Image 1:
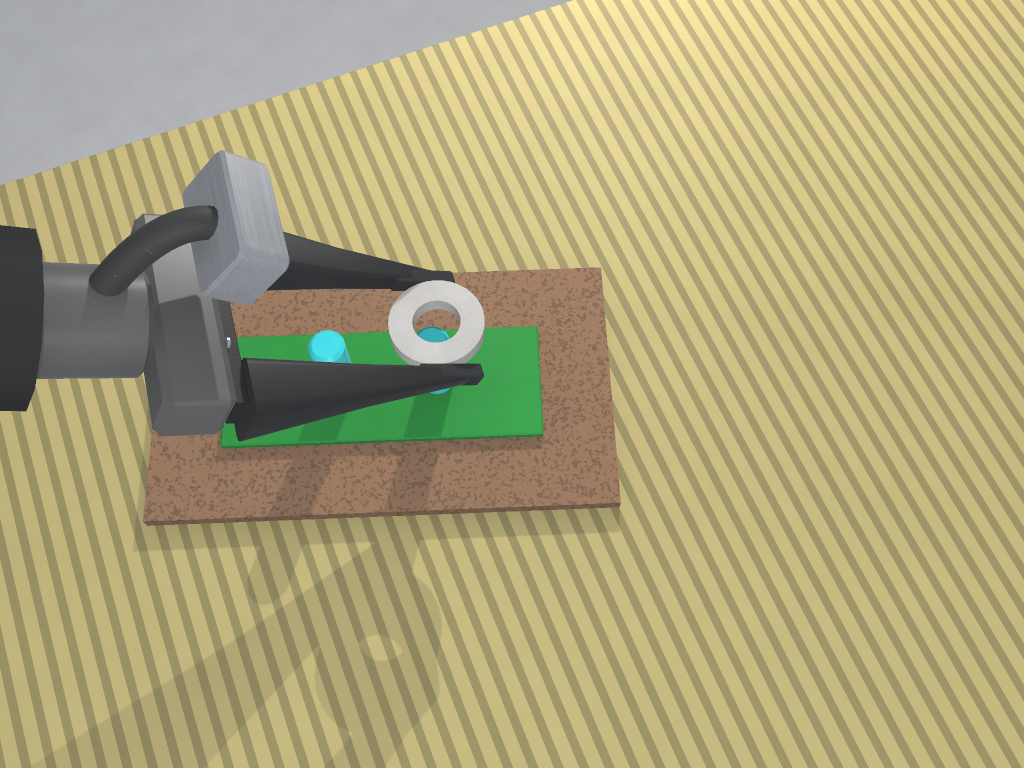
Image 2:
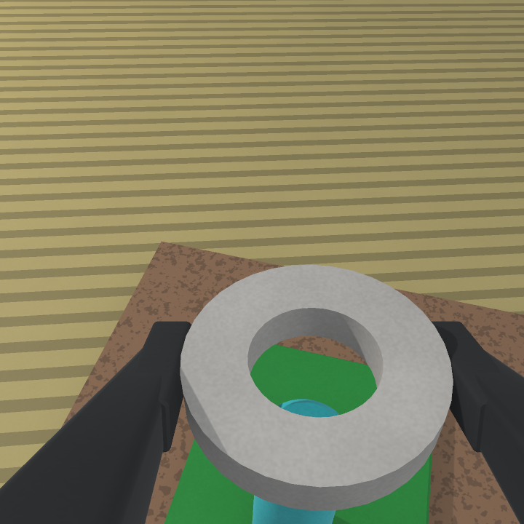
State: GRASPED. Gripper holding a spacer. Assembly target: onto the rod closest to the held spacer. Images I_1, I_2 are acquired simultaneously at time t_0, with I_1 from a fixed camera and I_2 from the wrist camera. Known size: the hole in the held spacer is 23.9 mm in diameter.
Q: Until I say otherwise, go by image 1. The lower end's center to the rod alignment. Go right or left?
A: left
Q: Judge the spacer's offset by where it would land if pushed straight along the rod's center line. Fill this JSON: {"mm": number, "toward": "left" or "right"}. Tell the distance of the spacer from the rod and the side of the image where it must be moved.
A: {"mm": 4, "toward": "left"}
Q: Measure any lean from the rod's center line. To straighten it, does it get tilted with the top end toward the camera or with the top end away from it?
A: Top toward
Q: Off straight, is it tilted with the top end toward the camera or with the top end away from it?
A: Top away
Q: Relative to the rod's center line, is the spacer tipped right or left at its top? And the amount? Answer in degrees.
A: right, 1°
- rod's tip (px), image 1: (431, 341)
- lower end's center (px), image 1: (437, 329)
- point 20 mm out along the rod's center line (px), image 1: (428, 323)
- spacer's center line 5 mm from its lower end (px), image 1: (436, 324)
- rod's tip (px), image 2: (306, 435)
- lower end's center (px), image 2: (312, 385)
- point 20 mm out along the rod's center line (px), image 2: (317, 376)
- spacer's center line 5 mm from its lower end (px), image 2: (314, 369)
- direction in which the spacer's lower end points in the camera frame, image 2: [0.00, 0.72, 0.69]
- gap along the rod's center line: 11 mm
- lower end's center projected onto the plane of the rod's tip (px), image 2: (307, 417)
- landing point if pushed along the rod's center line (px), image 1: (438, 339)
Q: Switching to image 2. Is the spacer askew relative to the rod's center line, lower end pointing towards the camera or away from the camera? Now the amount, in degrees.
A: towards, 1°
